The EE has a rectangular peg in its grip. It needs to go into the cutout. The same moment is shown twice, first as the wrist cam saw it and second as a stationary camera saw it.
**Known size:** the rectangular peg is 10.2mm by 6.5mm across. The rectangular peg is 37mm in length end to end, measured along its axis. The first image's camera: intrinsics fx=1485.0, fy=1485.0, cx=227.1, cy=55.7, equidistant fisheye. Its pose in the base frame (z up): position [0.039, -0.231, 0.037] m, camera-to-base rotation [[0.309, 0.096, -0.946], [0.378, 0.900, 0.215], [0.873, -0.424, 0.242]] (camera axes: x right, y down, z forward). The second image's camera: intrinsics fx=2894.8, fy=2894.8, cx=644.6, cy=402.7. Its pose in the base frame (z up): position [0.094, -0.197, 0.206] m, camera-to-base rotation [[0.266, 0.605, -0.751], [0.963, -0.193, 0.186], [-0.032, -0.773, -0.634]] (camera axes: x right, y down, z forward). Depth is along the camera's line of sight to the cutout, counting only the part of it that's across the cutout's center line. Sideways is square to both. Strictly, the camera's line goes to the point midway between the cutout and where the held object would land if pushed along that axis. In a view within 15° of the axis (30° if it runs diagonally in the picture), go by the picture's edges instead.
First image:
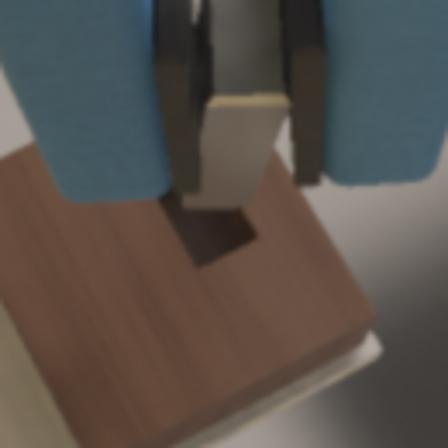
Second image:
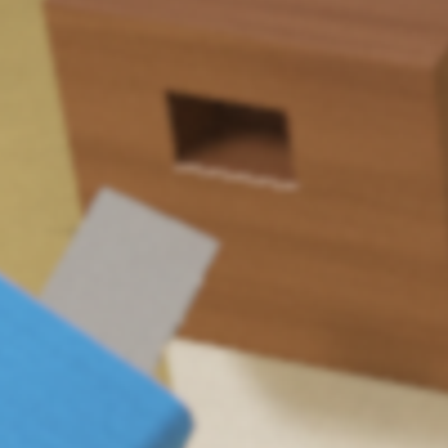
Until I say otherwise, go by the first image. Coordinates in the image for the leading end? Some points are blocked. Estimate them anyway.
(215, 160)
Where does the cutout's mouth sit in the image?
(202, 210)
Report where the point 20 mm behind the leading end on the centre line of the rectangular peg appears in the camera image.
(230, 103)
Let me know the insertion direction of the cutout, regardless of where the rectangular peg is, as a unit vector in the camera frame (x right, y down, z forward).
[-0.04, 0.43, 0.90]
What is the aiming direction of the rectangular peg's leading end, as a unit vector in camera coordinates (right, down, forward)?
[-0.07, 0.32, 0.95]
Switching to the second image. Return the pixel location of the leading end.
(152, 237)
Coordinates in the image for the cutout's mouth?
(230, 139)
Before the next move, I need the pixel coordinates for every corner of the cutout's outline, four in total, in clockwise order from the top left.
(163, 90), (286, 111), (296, 187), (176, 165)
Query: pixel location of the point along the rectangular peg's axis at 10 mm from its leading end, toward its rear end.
(110, 313)
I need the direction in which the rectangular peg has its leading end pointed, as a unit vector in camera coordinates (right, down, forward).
[0.21, -0.65, 0.73]
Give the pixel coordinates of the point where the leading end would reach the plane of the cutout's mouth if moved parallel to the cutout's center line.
(235, 133)
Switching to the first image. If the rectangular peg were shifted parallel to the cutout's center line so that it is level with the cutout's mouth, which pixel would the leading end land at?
(210, 212)
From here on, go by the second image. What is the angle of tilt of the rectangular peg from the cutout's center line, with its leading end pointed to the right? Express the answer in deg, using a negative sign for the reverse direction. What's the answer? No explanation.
-7
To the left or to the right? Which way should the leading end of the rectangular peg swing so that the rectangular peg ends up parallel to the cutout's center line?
Right
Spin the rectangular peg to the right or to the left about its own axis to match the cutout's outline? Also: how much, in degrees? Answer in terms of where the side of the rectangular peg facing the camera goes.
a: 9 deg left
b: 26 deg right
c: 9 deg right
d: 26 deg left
d
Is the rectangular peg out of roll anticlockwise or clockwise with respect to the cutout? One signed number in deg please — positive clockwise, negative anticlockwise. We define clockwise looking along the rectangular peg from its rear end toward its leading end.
26
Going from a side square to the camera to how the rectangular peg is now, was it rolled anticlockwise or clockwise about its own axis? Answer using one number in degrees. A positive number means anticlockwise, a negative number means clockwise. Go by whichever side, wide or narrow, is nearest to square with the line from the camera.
4
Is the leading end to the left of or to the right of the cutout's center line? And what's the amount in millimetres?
0 mm
